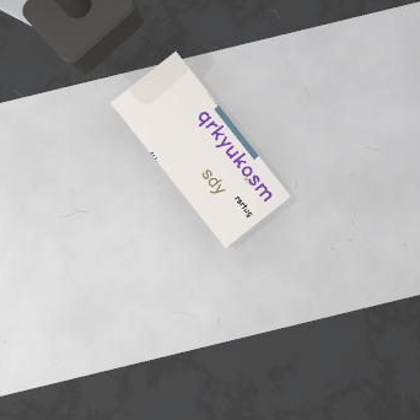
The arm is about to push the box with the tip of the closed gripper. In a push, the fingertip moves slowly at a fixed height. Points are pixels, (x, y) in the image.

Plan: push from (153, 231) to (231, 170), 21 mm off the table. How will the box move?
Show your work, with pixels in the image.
In the image, it goes mostly right.
The center of mass is at (201, 152).
The push's line passes below the center of mass.
Pushing right, below the center of mass, turns it counterclockwise.
Answer: It slides, and turns counterclockwise by about 20° (seen from above).
